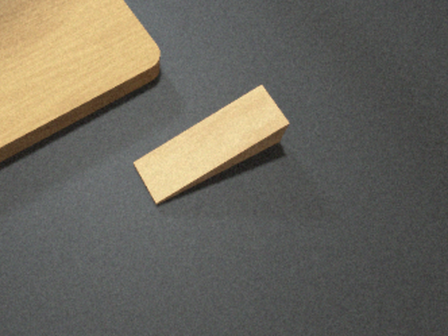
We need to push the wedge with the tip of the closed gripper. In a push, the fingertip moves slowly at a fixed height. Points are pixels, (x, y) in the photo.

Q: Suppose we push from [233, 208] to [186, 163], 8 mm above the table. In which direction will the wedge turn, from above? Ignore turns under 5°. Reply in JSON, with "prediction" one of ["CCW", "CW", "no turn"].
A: {"prediction": "CW"}
